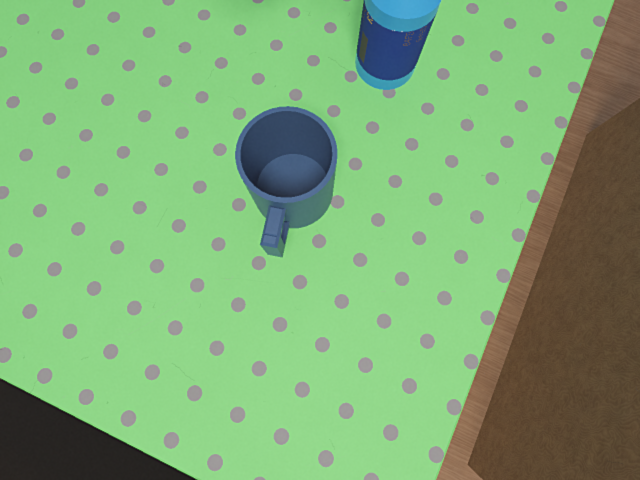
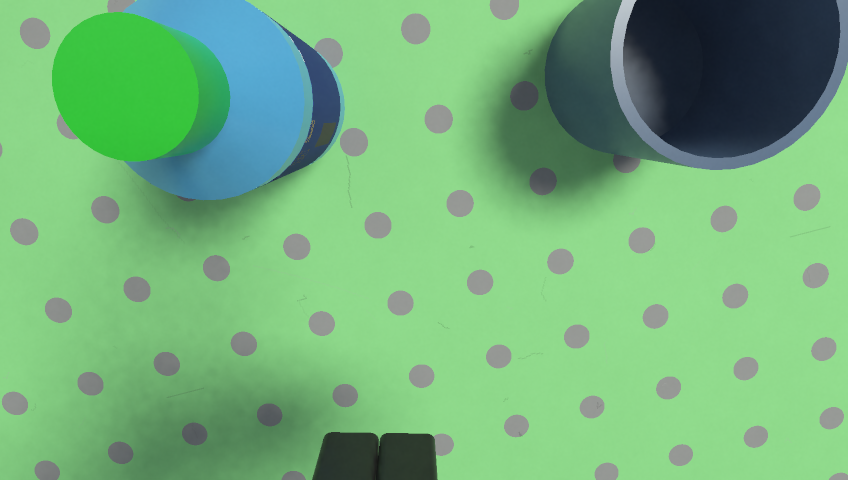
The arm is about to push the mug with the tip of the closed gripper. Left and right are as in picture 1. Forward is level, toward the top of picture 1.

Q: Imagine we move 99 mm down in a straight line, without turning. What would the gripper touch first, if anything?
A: Nothing
